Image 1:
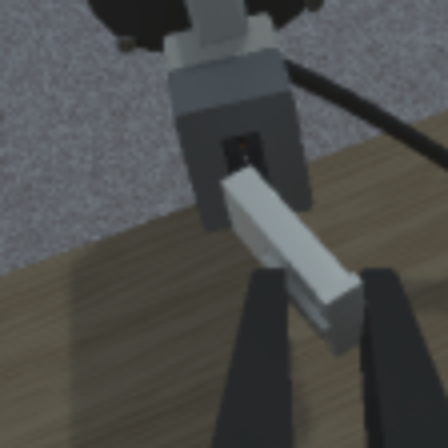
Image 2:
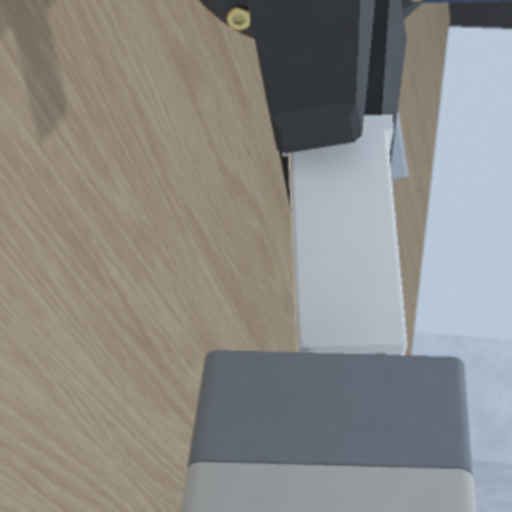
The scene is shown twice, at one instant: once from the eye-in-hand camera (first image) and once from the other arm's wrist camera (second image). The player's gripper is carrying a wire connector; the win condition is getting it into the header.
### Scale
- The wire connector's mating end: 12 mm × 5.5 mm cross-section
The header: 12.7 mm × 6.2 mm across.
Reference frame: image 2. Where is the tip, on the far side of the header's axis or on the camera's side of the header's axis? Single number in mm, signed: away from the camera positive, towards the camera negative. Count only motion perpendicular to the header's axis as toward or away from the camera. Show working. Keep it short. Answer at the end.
Image 2: tip at (351,356), header at (333,416)
Image 1: tip at (241,198), header at (246,165)
Let g be the gap along the axis, d the offset away from image 2's camera, and s the offset to the right in image 2
s ≈ 1.7 mm
In image 2 it looks 6.4 mm out along the axis: 0.79 g - 0.62 d + 0.01 s = 6.4
In image 1 it looks -1.9 mm across the axis (right is positive): -1.0 d - 0.02 s = -1.9
Solving: g = 9.5 mm, d = 1.9 mm
Final answer: 1.9

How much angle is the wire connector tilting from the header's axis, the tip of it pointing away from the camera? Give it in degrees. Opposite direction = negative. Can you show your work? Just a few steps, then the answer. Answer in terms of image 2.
Tip at (351,356)
20 mm back along its center line: (340,194)
If it were straight, that would be at (355,232)
The difference has a component of 45.5 px towards the camera
At about 6.1 px/mm, that's 45.5 / 6.1 = 7.5 mm
Its rear end leans asin(7.5 / 20) = 22° that way, so its tip points away from the camera
Final answer: 22

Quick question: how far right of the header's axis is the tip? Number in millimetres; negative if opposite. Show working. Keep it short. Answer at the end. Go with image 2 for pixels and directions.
Tip at (351,356), header at (333,416)
Gap along the axis ≈ 9.6 mm
Pushed straight in, it lands at (349,428)
Its miss has a component of 16.1 px right
Scale that way ≈ 9.67 px/mm
Offset = 16.1 / 9.67 = 1.7 mm
Final answer: 1.7

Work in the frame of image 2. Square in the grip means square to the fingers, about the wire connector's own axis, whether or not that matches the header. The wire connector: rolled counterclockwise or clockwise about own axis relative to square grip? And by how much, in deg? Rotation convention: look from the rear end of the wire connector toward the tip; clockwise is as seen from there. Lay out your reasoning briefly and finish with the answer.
Across its tip, its midline runs from (297,359) to (405,354)
Square in the fingers, that would run from (298,362) to (405,350)
So it's rolled about 12° counterclockwise
Final answer: Counterclockwise, 12°

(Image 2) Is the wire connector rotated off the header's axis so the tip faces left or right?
Right

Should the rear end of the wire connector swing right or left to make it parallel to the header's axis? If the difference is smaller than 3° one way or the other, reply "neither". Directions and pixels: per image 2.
Right

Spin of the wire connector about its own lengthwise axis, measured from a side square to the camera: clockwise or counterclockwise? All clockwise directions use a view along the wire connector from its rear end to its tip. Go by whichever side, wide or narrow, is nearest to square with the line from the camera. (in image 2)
Counterclockwise
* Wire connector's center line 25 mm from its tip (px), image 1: (331,302)
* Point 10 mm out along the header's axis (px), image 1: (255,205)
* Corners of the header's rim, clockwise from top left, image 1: (221,139), (258,130), (271,189), (235,197)
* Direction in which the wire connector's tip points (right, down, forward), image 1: [-0.50, -0.55, 0.67]
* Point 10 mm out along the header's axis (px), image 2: (337,342)
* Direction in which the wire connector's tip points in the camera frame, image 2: [0.07, 0.83, -0.55]
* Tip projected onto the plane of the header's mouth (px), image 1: (234,160)

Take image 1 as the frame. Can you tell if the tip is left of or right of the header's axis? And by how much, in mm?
Left, 1.9 mm

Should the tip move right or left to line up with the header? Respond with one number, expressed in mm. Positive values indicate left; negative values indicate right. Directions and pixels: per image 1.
-1.9

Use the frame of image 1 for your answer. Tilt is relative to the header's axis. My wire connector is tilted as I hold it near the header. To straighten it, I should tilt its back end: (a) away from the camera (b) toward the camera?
b

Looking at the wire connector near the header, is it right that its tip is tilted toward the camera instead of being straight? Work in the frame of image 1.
Yes
